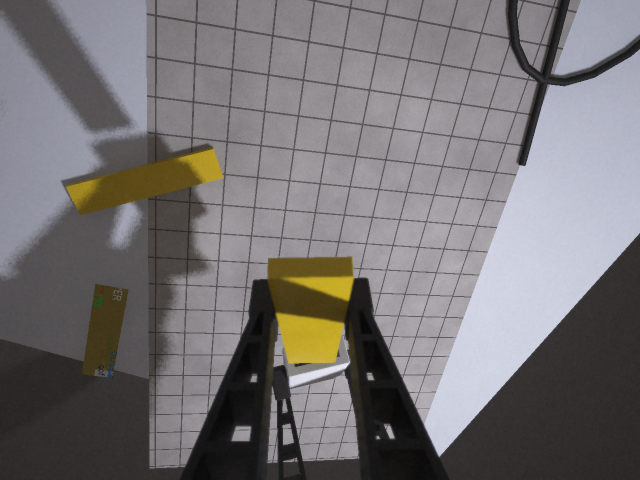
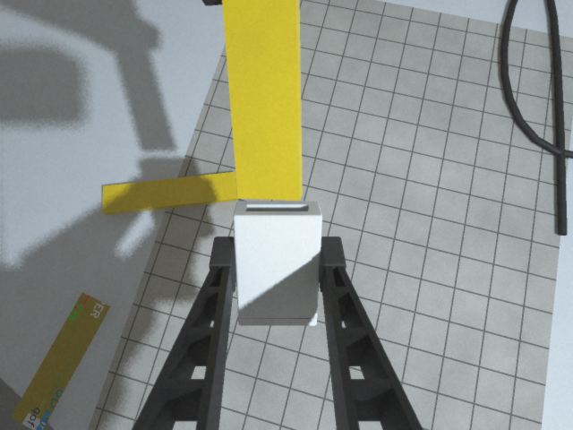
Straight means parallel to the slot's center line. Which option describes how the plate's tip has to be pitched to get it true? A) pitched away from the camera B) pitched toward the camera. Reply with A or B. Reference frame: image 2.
A

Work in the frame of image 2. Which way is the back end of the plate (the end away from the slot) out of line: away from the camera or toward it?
Away from the camera

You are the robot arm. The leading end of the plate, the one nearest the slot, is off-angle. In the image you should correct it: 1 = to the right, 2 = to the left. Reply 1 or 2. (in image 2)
2

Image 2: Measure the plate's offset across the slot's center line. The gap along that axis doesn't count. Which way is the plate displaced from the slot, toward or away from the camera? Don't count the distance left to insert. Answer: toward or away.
toward

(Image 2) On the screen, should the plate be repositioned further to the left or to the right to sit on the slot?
It should be repositioned further to the right.

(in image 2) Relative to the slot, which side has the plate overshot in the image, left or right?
Left
